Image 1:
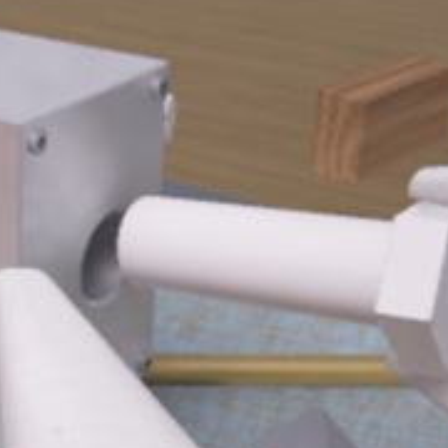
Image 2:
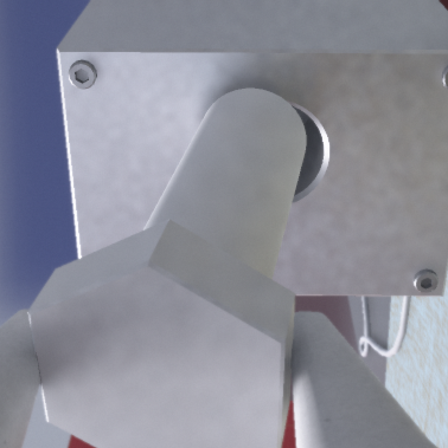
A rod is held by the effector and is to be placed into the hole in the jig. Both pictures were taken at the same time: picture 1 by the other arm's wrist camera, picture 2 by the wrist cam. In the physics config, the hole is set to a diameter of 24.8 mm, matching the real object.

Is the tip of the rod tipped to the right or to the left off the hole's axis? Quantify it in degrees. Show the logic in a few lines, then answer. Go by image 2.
Tip at (253, 139)
50 mm back along its center line: (207, 256)
If it were straight, that would be at (255, 245)
The difference has a component of 49.7 px to the left
At about 5.78 px/mm, that's 49.7 / 5.78 = 8.6 mm
Its rear end leans asin(8.6 / 50) = 10° that way, so its tip points to the right
=> 10° right
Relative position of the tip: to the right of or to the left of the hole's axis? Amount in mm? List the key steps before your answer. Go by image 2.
Tip at (253, 139), hole at (271, 155)
Gap along the axis ≈ 6.7 mm
Pushed straight in, it lands at (252, 128)
Its miss has a component of 17.4 px to the left
Scale that way ≈ 4.31 px/mm
Offset = 17.4 / 4.31 = 4.0 mm
=> 4.0 mm left
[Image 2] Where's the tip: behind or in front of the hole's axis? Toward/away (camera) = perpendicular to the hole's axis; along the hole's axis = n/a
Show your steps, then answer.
Image 2: tip at (253, 139), hole at (271, 155)
Image 1: tip at (145, 241), hole at (110, 257)
Let g be the gap along the axis, d the offset away from image 2's camera, and s the offset to the right in image 2
s ≈ -4.0 mm
In image 2 it looks -3.8 mm out along the axis: 0.38 g + 0.93 d + 0.03 s = -3.8
In image 1 it looks 7.5 mm out along the axis: 0.87 g - 0.41 d + 0.27 s = 7.5
Solving: g = 6.7 mm, d = -6.7 mm
=> In front
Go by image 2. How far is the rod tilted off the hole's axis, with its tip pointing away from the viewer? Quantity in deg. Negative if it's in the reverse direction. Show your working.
Tip at (253, 139)
50 mm back along its center line: (207, 256)
If it were straight, that would be at (255, 245)
The difference has a component of 10.4 px away from the viewer
At about 5.07 px/mm, that's 10.4 / 5.07 = 2.1 mm
Its rear end leans asin(2.1 / 50) = 2° that way, so its tip points toward the viewer
=> -2
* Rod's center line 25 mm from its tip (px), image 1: (228, 252)
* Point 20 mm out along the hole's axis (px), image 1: (175, 278)
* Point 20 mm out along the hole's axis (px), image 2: (274, 190)
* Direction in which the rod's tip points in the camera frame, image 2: [0.19, -0.56, 0.81]
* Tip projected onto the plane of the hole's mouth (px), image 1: (124, 234)
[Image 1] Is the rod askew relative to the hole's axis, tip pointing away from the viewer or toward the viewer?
Away
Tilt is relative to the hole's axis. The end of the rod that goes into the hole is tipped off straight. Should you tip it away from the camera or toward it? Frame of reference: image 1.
toward
